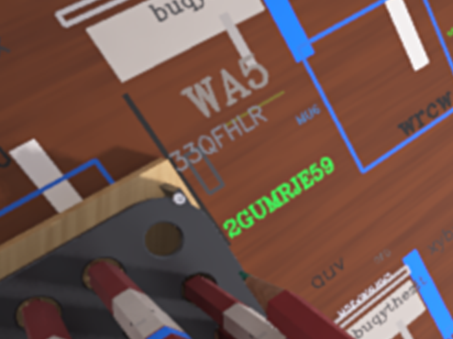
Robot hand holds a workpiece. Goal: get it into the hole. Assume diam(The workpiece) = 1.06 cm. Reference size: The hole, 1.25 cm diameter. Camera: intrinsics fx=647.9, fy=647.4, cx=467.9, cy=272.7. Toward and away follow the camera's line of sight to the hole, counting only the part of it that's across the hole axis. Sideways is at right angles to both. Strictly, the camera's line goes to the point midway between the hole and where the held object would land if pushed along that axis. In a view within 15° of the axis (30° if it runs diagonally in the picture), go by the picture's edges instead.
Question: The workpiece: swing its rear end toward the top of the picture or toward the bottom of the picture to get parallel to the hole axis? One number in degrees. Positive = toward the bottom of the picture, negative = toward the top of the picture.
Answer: -4.9

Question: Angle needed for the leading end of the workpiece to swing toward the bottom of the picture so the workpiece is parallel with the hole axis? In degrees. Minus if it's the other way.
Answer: 4.9

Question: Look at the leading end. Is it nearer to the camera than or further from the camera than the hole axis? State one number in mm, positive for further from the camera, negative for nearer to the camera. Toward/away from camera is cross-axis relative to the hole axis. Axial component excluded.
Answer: 2

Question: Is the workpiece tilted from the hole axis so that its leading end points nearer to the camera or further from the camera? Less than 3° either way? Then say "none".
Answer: Nearer
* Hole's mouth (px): [163, 240]
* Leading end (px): [240, 272]
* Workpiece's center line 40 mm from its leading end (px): [313, 332]
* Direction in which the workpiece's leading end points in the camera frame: [-0.67, -0.36, 0.65]
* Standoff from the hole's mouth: 71 mm
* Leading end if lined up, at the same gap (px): [226, 280]
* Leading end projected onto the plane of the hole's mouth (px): [174, 234]
